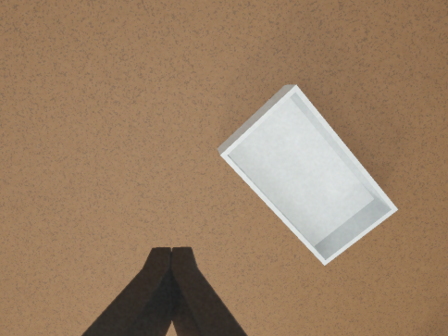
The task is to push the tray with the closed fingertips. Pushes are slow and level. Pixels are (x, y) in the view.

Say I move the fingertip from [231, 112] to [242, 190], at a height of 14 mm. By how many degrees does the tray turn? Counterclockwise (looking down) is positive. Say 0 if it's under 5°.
33

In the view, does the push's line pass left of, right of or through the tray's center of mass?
Left of it

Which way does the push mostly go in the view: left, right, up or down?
down
